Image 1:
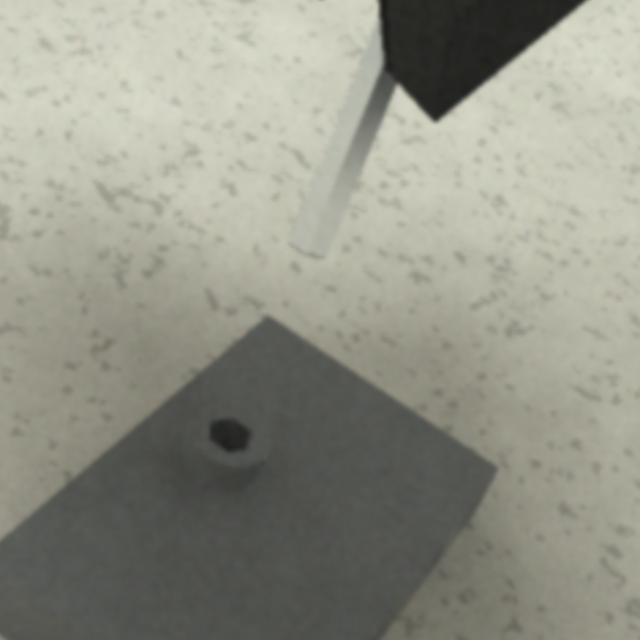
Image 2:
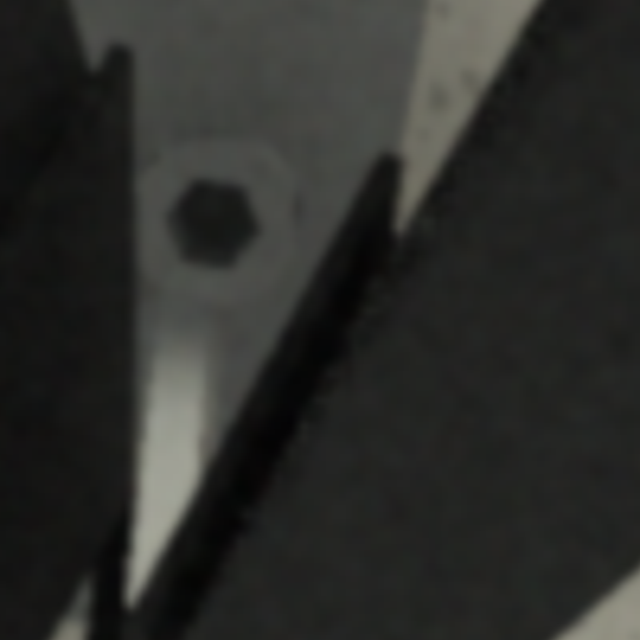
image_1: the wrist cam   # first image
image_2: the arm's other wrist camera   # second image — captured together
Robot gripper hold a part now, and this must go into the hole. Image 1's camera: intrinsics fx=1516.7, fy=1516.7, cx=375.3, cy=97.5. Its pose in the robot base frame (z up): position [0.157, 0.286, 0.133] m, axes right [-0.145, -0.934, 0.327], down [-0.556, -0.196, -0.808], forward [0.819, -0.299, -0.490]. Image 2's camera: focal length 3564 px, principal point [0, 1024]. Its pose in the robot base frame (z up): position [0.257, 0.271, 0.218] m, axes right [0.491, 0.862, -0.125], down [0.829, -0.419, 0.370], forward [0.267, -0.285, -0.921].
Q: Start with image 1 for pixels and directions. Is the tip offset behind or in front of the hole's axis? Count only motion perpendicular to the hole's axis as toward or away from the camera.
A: Behind

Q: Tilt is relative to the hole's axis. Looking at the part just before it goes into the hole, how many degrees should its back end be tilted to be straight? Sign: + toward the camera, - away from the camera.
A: +14°

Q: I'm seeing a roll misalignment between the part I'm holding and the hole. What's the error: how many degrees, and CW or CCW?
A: 10° CW

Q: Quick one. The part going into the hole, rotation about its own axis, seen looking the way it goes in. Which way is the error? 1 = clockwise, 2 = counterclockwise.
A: 1

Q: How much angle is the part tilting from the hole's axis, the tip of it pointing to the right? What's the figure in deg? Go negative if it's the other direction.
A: 0

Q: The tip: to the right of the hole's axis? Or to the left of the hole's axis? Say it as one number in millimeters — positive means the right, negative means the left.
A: 0
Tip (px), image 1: [307, 247]
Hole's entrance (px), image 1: [230, 435]
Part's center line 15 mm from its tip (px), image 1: [358, 121]
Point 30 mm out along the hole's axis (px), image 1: [311, 233]
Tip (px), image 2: [173, 331]
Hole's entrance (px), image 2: [212, 224]
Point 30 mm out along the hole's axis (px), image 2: [170, 323]
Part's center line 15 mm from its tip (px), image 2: [159, 468]
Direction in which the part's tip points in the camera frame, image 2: [0.08, -0.58, 0.81]
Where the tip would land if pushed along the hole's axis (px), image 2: [211, 239]
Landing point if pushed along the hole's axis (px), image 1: [233, 430]

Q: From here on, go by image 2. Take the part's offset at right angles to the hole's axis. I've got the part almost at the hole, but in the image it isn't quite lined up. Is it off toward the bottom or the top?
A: bottom

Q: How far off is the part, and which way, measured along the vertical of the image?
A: 1 mm toward the bottom
